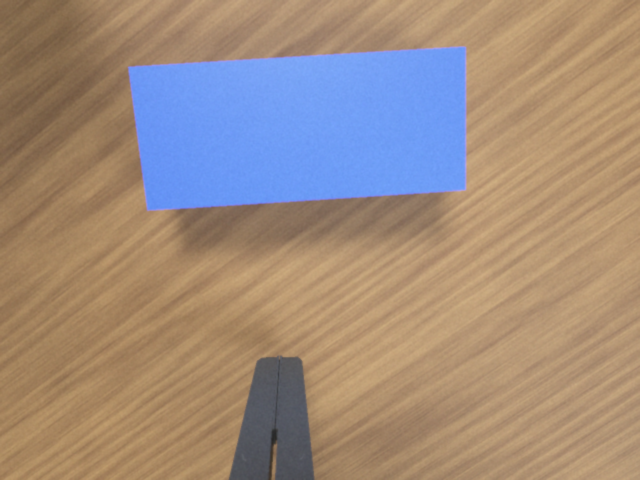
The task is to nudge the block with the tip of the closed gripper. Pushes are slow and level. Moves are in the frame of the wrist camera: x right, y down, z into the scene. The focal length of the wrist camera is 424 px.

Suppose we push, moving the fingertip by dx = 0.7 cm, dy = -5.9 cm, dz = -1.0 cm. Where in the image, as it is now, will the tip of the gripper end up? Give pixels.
(304, 156)

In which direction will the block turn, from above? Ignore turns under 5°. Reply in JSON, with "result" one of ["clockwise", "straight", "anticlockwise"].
{"result": "straight"}
